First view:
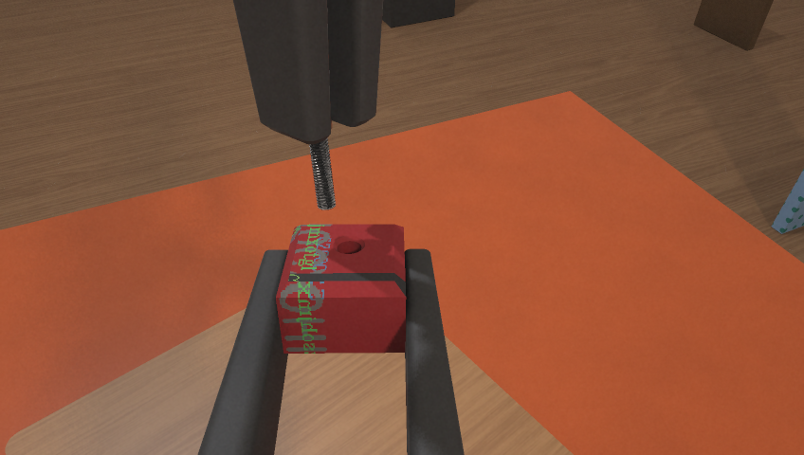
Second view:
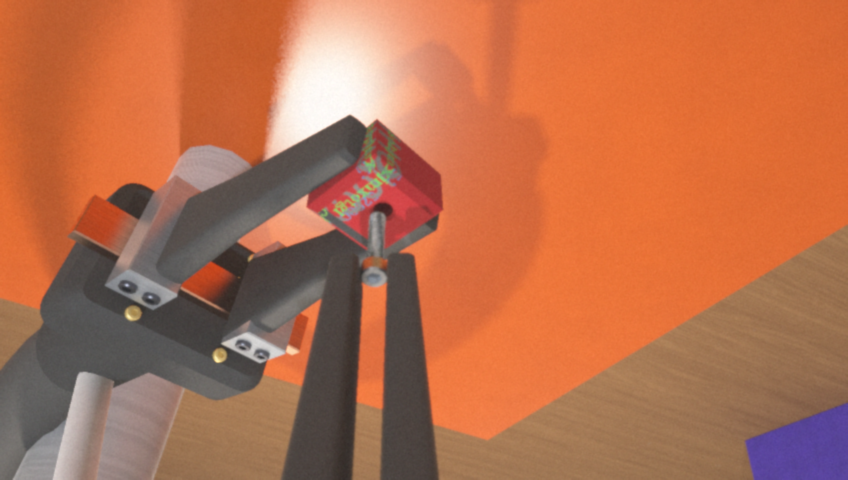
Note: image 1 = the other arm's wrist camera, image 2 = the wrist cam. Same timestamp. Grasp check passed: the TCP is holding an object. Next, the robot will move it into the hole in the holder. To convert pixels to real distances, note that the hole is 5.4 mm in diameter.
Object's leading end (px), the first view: [326, 206]
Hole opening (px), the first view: [349, 244]
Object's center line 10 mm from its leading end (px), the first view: [321, 162]
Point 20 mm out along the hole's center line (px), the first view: [344, 161]
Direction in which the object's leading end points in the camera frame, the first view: [0.05, 0.87, 0.50]
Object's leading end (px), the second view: [377, 217]
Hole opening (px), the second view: [382, 211]
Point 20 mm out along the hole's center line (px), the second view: [380, 268]
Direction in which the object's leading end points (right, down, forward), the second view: [-0.02, -0.66, 0.75]
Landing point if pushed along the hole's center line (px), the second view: [378, 196]
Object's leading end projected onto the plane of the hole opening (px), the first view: [329, 237]
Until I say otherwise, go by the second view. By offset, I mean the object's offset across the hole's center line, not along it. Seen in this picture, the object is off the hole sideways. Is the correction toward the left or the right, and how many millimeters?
Toward the right, 1.3 mm
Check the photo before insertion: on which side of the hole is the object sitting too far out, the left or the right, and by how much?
The left, 1.3 mm
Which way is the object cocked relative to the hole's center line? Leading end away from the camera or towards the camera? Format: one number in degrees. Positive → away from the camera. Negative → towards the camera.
4
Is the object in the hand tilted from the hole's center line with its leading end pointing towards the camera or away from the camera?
Away
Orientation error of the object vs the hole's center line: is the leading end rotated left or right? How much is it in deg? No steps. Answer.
0°
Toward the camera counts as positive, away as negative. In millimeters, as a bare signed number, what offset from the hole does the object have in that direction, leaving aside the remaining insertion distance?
5.3
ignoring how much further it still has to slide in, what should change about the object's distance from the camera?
make it farther
